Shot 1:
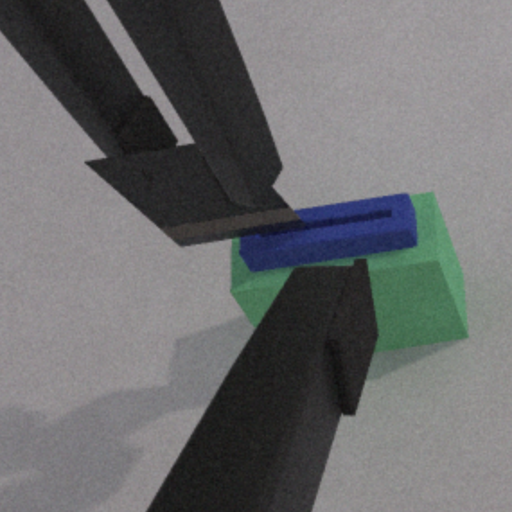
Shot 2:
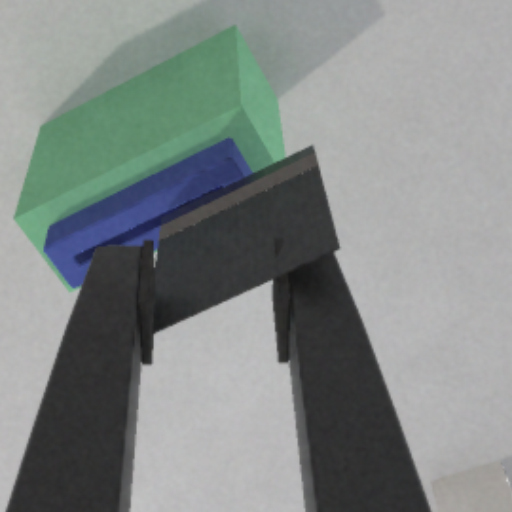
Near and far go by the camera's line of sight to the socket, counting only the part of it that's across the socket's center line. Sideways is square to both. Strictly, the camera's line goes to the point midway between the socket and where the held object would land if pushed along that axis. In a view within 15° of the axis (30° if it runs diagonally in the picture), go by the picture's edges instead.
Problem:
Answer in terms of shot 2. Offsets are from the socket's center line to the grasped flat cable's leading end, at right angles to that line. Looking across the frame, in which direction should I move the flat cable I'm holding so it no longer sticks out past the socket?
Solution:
To the left.
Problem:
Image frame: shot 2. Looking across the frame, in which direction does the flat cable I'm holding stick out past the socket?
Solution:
To the right.
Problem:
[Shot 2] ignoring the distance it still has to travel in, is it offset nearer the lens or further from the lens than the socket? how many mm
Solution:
nearer the lens, 9.2 mm
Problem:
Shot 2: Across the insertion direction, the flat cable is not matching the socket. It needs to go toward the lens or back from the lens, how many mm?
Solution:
Back from the lens, 9.2 mm.
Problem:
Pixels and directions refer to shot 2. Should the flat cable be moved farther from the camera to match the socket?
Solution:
Yes
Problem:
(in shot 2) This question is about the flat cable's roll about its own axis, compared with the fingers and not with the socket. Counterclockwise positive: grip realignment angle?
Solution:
-26°
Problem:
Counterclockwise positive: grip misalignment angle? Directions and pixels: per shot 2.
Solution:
+26°
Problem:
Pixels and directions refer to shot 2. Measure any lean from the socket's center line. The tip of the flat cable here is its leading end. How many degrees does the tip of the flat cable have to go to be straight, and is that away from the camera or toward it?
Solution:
9°, toward the camera
